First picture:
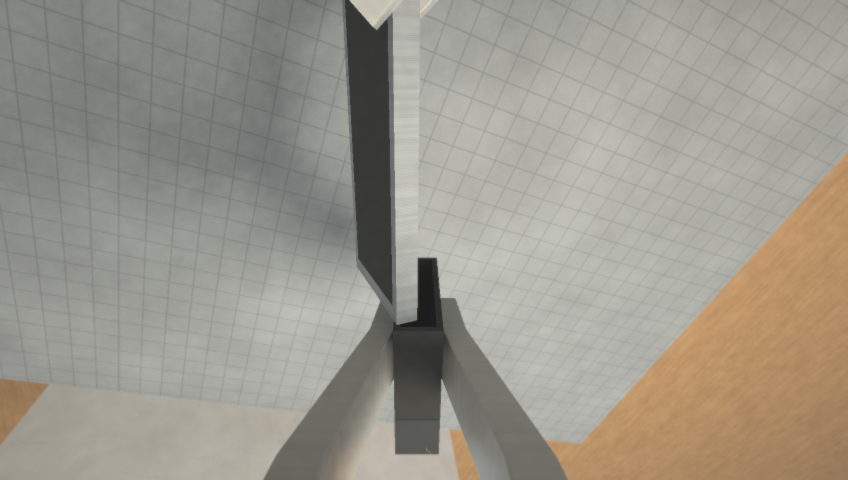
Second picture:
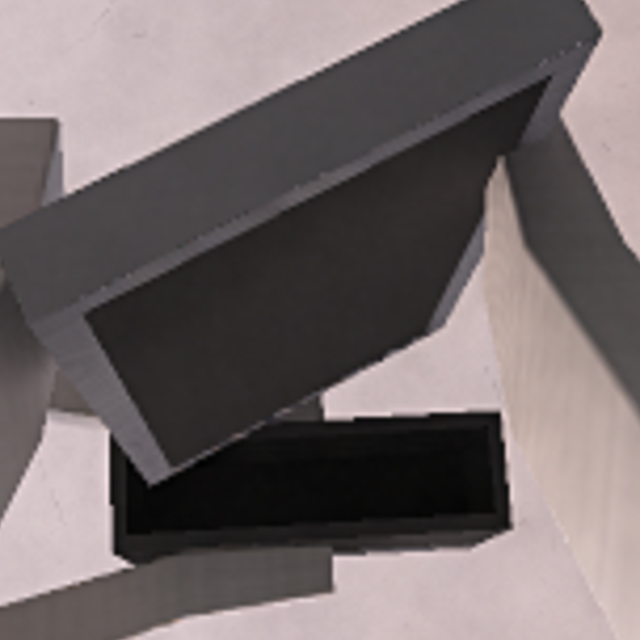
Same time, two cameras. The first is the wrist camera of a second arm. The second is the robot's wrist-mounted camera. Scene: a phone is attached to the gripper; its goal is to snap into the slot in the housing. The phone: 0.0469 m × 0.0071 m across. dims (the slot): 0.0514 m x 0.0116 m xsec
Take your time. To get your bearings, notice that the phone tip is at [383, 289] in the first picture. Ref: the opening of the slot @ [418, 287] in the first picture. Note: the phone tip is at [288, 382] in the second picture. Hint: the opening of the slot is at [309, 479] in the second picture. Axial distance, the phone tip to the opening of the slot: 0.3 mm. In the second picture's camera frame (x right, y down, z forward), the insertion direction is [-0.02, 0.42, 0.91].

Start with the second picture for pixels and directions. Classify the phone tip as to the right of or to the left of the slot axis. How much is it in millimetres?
Left, 3.0 mm
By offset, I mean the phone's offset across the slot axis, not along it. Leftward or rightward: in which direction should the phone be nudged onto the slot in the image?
Rightward
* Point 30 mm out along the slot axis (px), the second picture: [314, 458]
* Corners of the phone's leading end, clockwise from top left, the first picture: [356, 266], [372, 263], [417, 320], [396, 324]
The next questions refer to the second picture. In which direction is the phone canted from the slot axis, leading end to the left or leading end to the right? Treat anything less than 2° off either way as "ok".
ok
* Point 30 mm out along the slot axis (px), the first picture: [419, 212]
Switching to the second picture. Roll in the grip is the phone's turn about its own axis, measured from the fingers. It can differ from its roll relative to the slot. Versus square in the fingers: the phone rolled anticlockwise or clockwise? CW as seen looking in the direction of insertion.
Anticlockwise
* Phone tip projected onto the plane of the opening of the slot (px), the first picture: [383, 290]
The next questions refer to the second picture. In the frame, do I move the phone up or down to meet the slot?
down
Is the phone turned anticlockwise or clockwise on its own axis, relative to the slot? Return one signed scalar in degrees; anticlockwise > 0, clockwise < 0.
+24
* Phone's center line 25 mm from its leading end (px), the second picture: [290, 355]
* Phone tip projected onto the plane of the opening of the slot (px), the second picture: [288, 382]
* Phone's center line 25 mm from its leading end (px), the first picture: [381, 226]
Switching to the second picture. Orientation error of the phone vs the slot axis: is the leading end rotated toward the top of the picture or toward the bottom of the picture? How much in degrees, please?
0°
